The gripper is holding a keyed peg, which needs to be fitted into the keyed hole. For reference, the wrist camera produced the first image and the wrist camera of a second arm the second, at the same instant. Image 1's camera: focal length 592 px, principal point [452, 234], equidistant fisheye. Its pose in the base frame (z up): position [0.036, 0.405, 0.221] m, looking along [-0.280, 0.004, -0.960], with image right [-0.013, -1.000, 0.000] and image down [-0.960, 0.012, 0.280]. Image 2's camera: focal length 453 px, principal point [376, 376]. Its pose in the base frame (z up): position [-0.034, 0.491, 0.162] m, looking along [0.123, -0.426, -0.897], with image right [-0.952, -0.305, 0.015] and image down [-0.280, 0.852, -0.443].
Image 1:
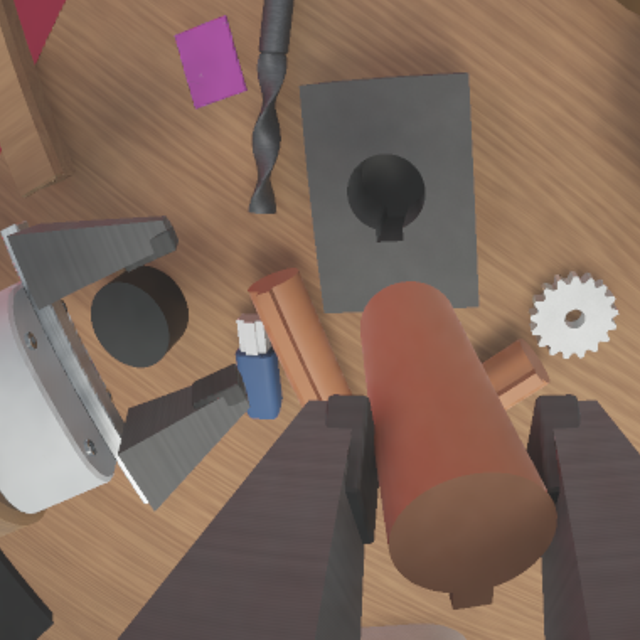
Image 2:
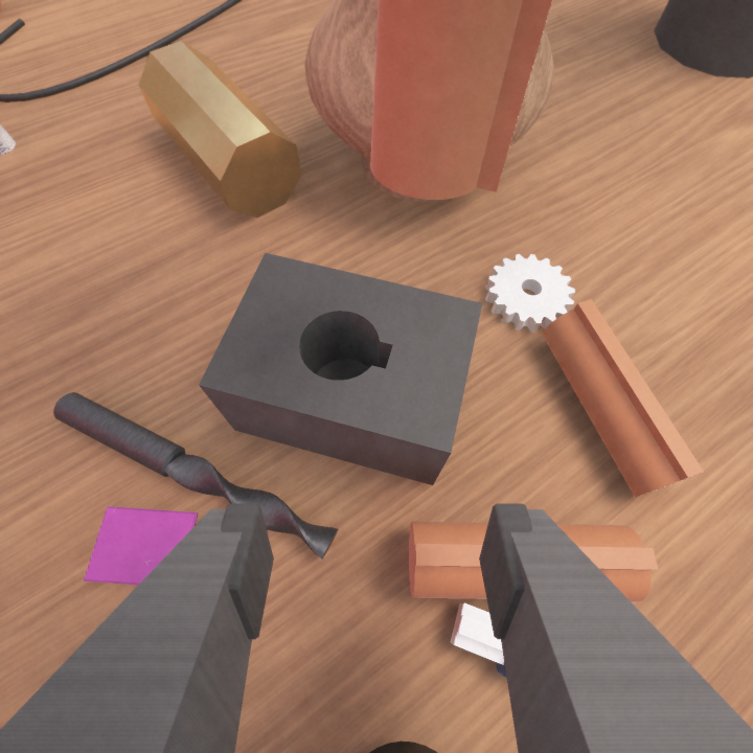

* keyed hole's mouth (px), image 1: [386, 193]
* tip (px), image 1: [408, 327]
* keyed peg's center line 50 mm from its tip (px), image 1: [449, 459]
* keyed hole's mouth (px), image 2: [339, 344]
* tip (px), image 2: [425, 168]
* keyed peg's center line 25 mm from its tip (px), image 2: [449, 9]
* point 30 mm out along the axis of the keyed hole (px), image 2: [332, 283]
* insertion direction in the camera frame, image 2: [-0.01, 0.44, 0.90]
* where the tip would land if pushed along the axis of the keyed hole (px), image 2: [404, 331]
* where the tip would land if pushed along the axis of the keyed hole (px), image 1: [421, 246]
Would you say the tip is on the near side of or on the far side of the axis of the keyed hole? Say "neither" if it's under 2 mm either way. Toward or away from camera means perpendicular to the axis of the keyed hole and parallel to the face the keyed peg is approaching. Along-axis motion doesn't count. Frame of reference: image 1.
far side
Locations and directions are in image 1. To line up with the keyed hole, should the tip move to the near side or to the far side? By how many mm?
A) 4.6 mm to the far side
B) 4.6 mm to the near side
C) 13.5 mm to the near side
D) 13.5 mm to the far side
C
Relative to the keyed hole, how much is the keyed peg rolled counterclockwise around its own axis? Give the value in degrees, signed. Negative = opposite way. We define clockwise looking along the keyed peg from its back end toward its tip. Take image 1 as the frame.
-3.0
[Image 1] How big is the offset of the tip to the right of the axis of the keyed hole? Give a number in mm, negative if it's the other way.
15.9
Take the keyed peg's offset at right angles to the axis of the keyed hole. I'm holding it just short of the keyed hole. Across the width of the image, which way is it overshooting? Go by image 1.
To the right.
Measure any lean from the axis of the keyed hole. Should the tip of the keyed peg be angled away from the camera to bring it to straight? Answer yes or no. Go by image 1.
no
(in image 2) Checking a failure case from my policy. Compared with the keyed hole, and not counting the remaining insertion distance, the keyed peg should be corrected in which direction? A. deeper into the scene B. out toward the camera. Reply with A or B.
B
